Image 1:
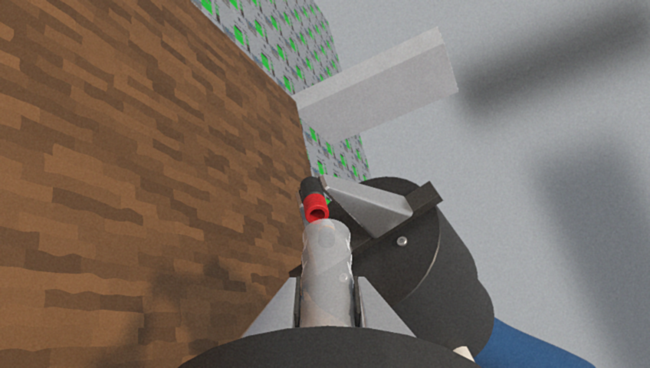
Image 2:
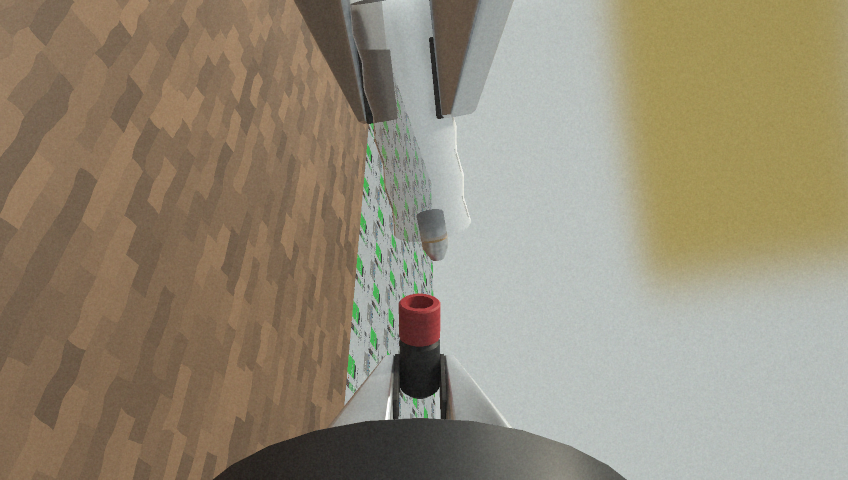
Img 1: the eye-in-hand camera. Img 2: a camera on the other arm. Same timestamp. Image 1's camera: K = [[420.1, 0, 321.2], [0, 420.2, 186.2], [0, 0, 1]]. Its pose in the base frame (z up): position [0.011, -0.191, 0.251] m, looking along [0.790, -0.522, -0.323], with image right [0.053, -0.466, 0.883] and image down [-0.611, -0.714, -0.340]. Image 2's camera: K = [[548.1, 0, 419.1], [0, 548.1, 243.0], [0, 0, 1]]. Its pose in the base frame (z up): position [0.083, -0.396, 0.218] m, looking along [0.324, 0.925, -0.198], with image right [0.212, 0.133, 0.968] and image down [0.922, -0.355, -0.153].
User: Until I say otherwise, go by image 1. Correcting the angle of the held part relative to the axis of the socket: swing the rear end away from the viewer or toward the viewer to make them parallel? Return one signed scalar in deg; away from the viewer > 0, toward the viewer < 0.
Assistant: -4.7
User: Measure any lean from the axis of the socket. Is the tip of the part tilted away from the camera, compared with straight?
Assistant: No
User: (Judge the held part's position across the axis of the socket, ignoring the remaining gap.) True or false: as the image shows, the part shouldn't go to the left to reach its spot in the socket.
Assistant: False
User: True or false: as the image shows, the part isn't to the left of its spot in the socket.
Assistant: True
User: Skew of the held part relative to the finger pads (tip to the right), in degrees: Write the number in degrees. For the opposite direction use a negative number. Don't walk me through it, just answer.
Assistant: 0.0
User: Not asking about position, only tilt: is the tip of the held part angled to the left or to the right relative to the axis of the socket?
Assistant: Right
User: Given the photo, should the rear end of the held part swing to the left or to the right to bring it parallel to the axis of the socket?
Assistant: Right
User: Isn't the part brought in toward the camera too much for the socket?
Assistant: Yes
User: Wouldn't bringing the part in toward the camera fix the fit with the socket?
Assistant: No
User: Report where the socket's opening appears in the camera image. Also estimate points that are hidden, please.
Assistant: (317, 215)
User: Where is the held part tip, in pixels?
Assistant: (326, 221)
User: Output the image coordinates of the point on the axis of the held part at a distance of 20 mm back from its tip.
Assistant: (326, 262)
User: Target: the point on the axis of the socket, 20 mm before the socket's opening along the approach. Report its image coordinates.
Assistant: (324, 247)
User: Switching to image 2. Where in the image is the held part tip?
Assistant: (437, 258)
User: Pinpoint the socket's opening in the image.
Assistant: (419, 302)
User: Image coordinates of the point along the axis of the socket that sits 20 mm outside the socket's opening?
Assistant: (419, 218)
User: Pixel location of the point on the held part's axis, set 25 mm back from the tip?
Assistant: (418, 149)
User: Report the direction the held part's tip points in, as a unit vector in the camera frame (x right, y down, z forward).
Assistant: [0.18, 0.92, 0.36]
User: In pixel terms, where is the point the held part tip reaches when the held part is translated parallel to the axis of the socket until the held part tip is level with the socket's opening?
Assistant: (437, 298)
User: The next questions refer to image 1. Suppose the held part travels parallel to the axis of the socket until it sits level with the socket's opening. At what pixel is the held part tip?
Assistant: (322, 206)
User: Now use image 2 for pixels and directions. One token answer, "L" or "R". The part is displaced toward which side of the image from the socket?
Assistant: R
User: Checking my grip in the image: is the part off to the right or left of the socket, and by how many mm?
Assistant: Right, 4.1 mm
